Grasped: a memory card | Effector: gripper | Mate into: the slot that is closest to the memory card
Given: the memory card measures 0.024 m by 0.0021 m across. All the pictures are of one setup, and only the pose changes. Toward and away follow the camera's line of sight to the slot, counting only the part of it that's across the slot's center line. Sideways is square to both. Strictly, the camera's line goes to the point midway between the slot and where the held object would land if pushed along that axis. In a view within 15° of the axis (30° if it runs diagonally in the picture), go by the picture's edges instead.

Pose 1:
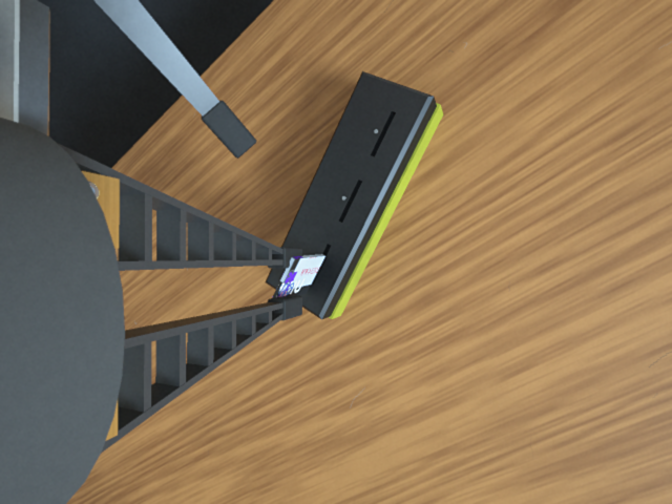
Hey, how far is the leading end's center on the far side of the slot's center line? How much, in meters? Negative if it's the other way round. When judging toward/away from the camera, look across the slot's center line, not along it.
0.0030

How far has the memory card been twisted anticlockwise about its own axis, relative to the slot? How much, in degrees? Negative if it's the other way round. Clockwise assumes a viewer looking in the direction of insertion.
-2

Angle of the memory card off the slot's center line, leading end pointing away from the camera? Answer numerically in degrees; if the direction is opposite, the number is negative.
-2
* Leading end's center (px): (314, 274)
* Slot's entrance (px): (319, 264)

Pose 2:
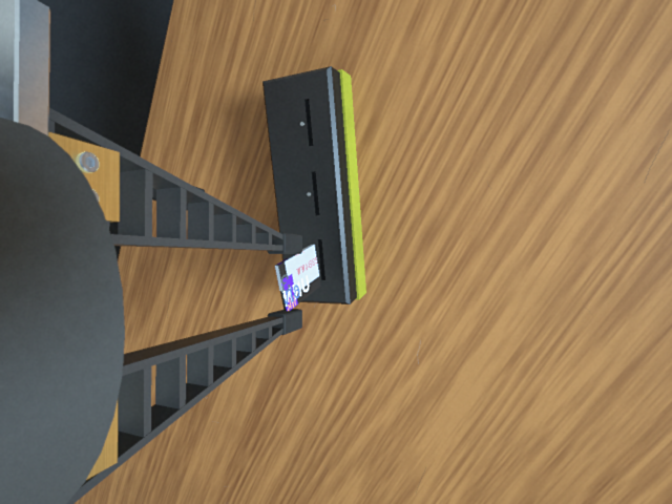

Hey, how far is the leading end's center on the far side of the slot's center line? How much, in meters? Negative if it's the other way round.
-0.0023

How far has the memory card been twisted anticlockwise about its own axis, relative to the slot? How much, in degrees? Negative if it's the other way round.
0

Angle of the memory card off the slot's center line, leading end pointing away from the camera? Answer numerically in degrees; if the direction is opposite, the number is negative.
-10
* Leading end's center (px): (316, 265)
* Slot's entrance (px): (321, 260)

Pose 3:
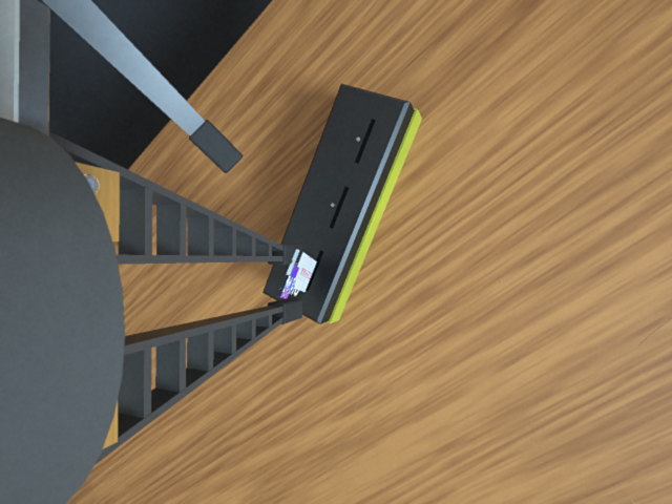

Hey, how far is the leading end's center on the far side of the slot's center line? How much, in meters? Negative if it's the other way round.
0.0021

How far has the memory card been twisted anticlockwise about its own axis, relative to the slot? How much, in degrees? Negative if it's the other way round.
5

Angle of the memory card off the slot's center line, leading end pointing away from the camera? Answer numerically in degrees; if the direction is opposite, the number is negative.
12
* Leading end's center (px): (306, 281)
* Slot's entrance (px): (314, 270)

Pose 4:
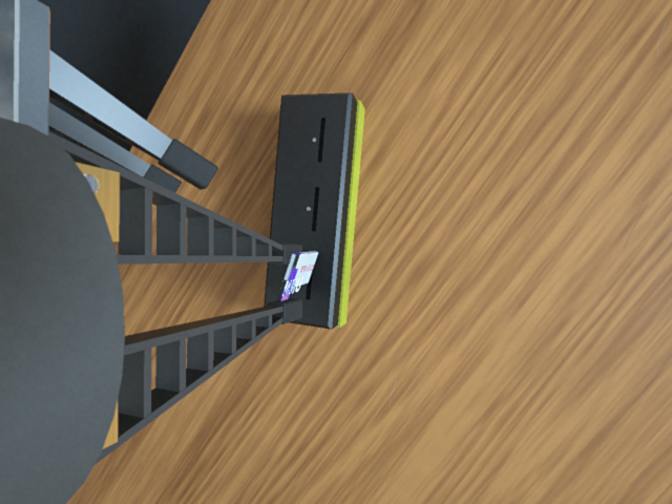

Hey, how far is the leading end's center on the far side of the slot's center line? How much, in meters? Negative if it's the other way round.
-0.0008

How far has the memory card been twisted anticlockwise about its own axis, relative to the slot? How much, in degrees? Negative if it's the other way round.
-15

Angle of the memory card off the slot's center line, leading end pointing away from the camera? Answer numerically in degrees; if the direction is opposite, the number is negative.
-1
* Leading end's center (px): (309, 272)
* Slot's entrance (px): (309, 277)

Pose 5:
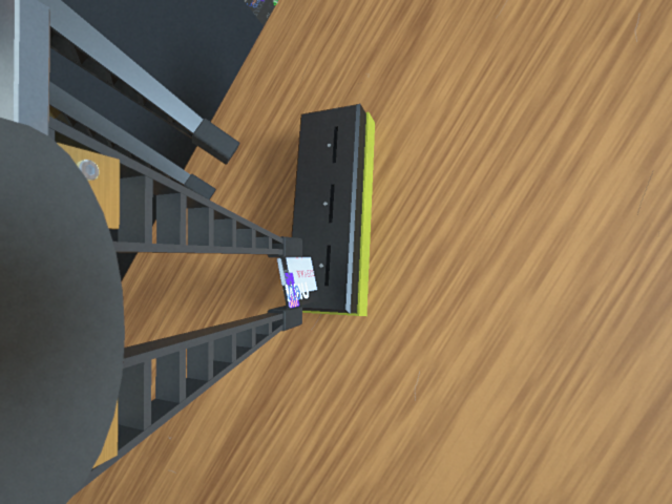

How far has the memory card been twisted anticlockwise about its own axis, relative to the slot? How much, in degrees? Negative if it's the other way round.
12

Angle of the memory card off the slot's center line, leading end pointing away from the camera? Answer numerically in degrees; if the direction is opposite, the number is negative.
3
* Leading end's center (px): (313, 279)
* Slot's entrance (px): (327, 265)

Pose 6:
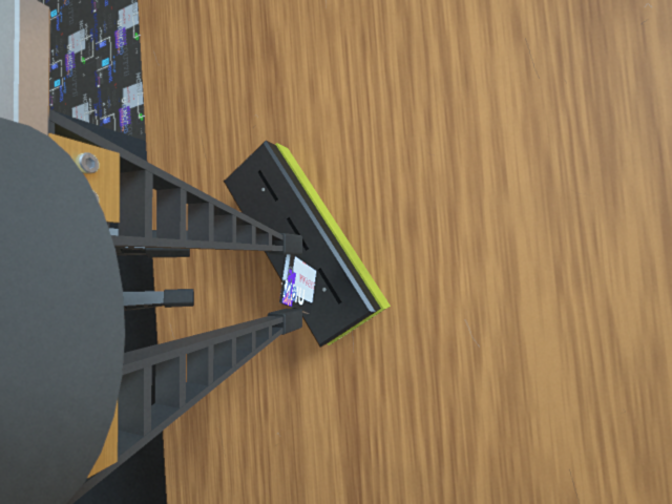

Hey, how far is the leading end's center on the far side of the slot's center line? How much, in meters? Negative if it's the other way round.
0.0028

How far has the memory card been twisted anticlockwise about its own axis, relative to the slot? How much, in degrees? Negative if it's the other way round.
-34

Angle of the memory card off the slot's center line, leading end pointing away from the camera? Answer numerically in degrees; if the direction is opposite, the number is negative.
6
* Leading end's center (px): (311, 292)
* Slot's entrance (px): (329, 285)

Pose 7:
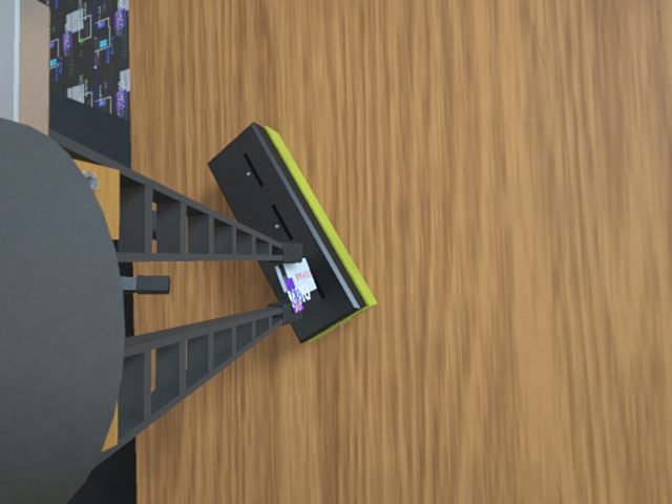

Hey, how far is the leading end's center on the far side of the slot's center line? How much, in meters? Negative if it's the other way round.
0.0001

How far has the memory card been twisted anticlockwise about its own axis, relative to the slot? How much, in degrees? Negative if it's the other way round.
-12

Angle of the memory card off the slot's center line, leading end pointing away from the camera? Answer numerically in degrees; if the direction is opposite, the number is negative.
3
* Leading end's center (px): (311, 278)
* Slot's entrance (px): (313, 279)

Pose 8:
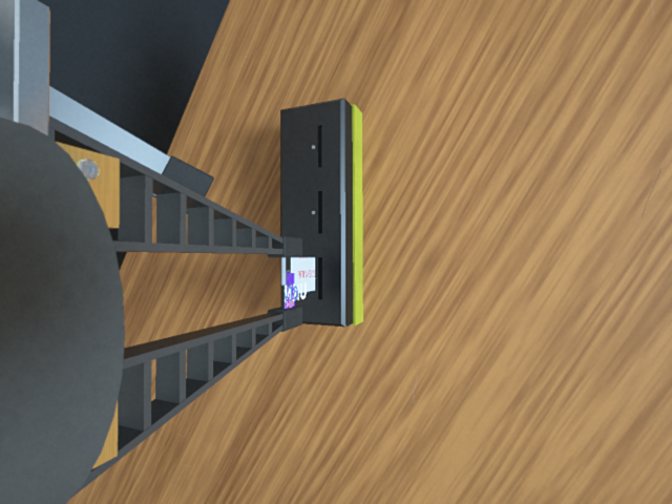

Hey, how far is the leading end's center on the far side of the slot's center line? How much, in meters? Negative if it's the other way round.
0.0000

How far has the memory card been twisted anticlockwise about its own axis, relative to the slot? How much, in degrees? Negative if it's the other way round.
0

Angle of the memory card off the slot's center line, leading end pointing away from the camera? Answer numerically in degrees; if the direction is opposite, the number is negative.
0
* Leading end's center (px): (313, 279)
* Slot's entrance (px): (320, 278)
